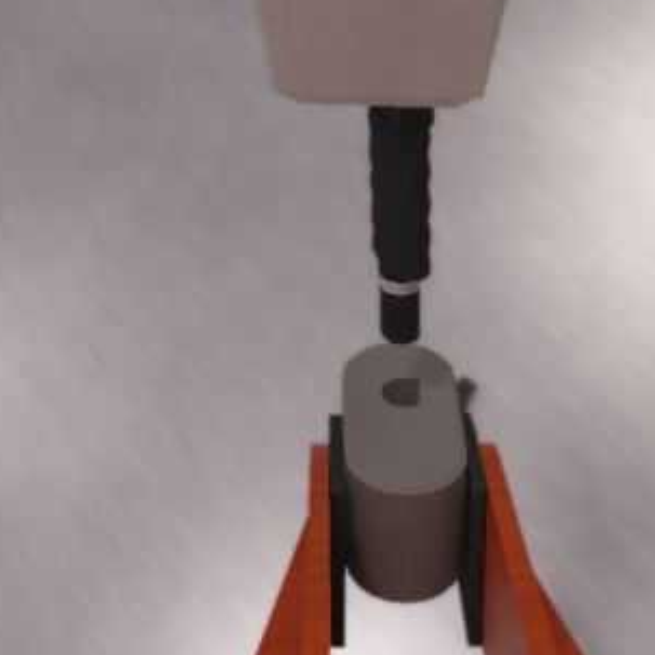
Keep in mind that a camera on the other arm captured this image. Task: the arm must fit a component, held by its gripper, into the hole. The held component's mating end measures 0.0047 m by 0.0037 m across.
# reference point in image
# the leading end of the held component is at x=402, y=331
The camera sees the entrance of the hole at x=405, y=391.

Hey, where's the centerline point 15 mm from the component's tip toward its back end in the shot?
x=400, y=208

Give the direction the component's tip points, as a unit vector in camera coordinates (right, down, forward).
[0.05, 0.87, 0.49]

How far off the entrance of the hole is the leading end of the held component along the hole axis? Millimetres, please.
11.8 mm

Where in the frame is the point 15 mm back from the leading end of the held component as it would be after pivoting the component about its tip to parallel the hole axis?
x=404, y=208

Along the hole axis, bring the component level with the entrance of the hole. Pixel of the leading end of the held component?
x=400, y=420

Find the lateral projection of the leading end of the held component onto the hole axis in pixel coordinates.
x=407, y=304

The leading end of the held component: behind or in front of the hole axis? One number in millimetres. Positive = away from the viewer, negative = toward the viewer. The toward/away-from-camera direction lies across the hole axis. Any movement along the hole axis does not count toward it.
-5.1

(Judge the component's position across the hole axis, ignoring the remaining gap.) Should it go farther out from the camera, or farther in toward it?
Farther out from the camera, 5.1 mm.

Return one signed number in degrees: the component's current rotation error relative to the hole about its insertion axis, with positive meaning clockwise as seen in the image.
-19

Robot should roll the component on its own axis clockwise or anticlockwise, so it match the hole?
clockwise

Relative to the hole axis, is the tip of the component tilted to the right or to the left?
right

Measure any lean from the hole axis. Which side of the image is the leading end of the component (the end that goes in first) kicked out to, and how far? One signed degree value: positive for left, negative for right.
-2°
